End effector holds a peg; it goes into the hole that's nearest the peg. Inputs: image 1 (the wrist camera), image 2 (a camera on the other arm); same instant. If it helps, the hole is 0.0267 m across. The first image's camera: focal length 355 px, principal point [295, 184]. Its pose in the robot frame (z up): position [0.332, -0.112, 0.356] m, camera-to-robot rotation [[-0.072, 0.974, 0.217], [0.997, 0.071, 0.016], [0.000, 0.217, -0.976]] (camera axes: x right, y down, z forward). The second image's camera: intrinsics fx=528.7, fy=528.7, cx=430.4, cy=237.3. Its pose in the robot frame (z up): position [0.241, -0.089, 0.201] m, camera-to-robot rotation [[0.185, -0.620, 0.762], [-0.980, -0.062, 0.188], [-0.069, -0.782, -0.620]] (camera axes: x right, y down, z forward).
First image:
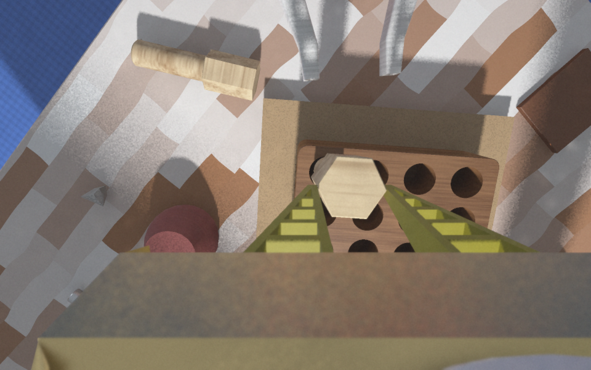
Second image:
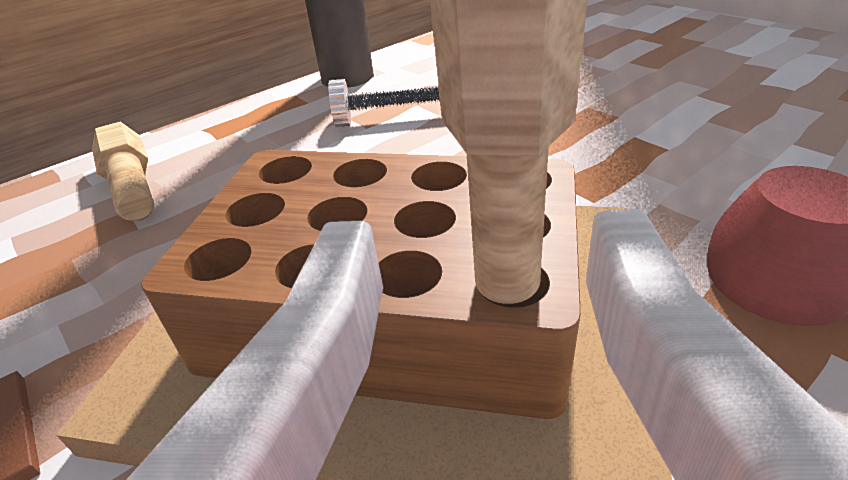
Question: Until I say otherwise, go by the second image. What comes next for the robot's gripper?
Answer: Swing the peg's rear end 6° away from the camera, pivoting on its tip. Move the peg 2 mm right and 2 mm away from the camera. Then guide it straight in.
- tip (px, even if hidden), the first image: [327, 170]
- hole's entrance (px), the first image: [325, 172]
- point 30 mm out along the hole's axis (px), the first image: [328, 179]
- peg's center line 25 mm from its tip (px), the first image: [331, 173]
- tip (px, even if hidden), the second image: [507, 281]
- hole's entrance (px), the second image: [512, 281]
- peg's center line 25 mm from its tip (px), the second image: [507, 231]
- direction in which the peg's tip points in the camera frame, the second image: [0.10, 0.72, 0.69]
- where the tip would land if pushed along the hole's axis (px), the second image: [507, 284]
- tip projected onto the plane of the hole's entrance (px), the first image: [327, 170]
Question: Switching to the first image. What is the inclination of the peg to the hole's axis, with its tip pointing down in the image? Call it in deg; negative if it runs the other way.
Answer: 6
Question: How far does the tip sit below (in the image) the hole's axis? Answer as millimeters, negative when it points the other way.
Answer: -2
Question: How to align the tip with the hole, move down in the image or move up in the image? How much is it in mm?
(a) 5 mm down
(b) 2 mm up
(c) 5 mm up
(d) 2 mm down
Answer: d
